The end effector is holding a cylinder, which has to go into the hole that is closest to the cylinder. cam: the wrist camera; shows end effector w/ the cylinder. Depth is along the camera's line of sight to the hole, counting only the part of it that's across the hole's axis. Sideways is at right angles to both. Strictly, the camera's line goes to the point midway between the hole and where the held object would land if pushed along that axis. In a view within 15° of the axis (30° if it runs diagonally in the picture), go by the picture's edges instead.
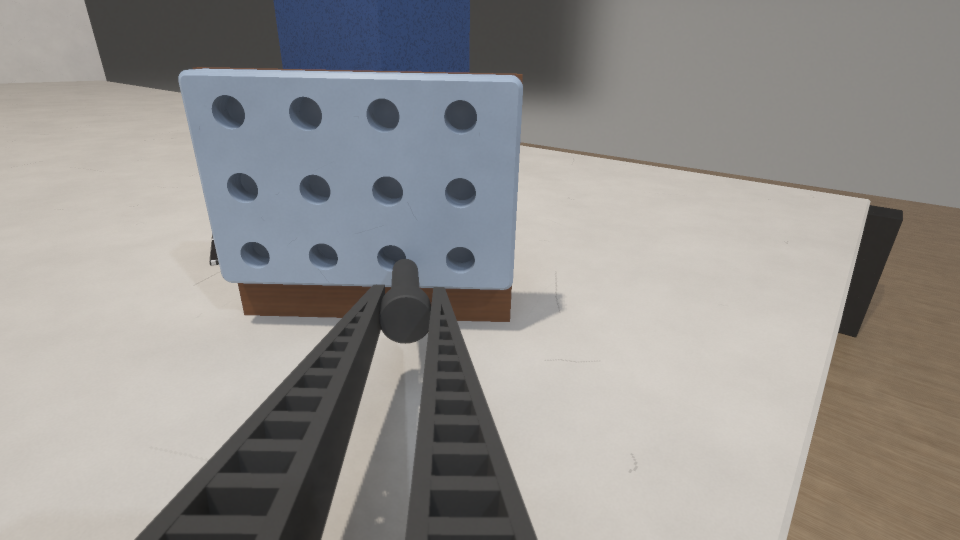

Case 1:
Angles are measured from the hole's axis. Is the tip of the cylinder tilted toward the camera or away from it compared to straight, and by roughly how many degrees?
Away from the camera, 9°
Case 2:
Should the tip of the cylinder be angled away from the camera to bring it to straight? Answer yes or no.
no
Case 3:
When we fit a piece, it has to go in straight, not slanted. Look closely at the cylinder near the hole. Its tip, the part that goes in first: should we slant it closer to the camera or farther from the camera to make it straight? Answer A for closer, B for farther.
A
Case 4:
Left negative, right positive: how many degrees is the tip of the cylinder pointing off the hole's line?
-6°
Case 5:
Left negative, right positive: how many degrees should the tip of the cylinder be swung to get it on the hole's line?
6°
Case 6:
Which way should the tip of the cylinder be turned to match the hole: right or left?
Right
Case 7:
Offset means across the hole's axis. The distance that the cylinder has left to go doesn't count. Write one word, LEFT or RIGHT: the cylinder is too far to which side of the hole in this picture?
RIGHT
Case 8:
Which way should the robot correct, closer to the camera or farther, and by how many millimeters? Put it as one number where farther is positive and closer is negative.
-1 mm
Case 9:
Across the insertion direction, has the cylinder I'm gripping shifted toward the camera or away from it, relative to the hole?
It has shifted away from the camera.
